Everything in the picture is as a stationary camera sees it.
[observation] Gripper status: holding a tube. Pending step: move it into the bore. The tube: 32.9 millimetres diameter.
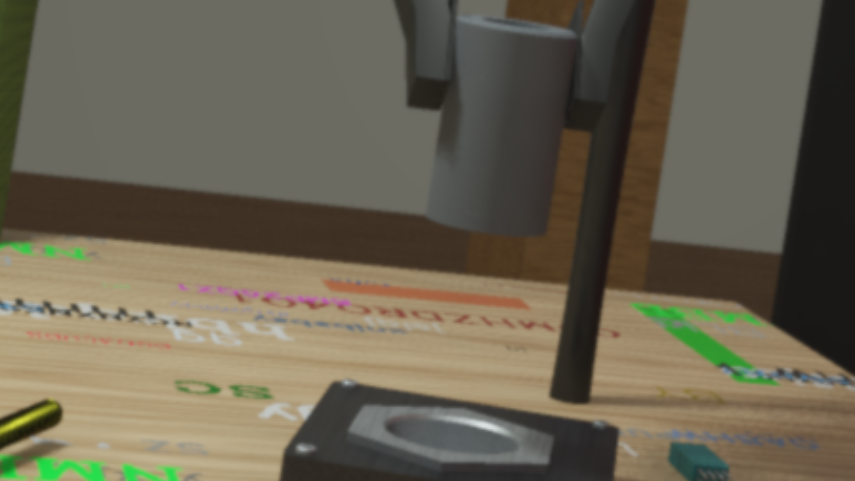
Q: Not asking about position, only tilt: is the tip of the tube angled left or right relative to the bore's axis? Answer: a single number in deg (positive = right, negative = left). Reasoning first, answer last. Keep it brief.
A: Tip at [486, 223]
50 mm back along its center line: [514, 39]
If it were straight, that would be at [514, 39]
The difference has a component of 0.0 px left
At about 3.74 px/mm, that's 0.0 / 3.74 = 0.0 mm
Its rear end leans asin(0.0 / 50) = 0° that way
Final answer: 0

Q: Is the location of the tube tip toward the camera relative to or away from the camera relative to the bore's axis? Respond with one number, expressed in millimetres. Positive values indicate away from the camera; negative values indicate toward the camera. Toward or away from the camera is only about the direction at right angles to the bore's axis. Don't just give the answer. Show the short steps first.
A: Tip at [486, 223], bore at [453, 433]
Gap along the axis ≈ 57.5 mm
Pushed straight in, it lands at [453, 433]
Its miss has a component of 0.0 px away from the camera
Scale that way ≈ 0.9 px/mm
Offset = 0.0 / 0.9 = 0.0 mm
Final answer: 0.0
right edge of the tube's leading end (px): [546, 232]
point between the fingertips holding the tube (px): [506, 105]
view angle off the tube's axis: 81°
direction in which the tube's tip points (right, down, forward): [-0.15, 0.99, 0.03]
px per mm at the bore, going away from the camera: 0.9
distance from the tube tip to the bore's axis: 0.0 mm
